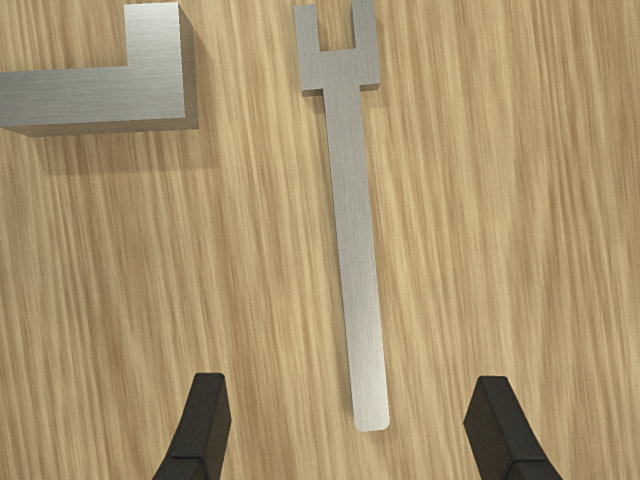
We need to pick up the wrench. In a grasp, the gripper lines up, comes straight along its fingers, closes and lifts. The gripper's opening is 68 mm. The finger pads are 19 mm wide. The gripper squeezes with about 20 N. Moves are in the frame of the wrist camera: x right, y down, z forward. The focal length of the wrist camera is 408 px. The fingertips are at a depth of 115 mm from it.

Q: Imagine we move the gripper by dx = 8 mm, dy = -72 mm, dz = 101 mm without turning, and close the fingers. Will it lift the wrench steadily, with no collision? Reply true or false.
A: true

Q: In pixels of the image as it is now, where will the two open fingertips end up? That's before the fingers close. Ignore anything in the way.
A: (285, 187) and (413, 189)

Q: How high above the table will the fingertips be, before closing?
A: 10 mm

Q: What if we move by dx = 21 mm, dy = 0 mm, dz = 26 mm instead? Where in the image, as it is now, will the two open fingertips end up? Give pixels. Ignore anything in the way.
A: (306, 368) and (502, 370)

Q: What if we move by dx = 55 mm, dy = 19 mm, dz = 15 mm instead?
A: (412, 439) and (624, 441)
